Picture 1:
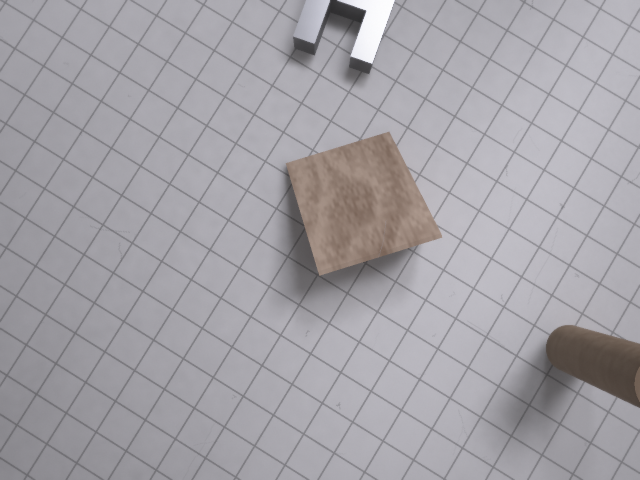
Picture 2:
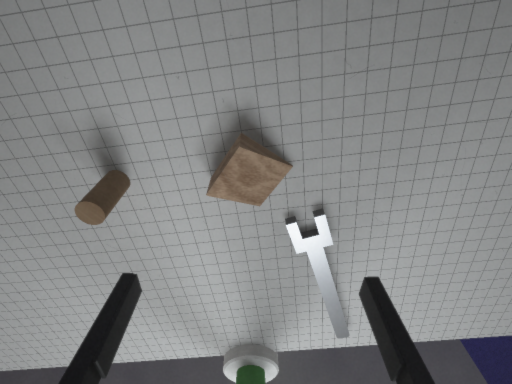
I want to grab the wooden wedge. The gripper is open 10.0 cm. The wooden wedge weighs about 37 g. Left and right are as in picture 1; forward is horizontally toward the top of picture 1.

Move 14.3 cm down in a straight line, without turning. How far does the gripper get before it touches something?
All the way
